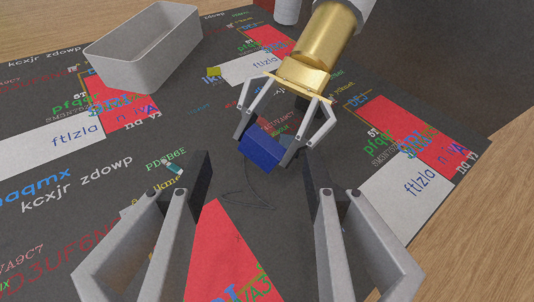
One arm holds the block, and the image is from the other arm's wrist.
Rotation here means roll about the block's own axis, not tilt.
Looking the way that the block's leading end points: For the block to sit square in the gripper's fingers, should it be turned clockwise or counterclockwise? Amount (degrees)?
clockwise, 15 degrees
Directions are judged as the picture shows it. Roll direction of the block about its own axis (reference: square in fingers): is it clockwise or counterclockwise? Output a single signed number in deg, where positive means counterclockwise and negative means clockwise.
-15
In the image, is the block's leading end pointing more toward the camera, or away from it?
toward
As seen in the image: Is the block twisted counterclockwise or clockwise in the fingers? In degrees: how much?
clockwise, 15 degrees
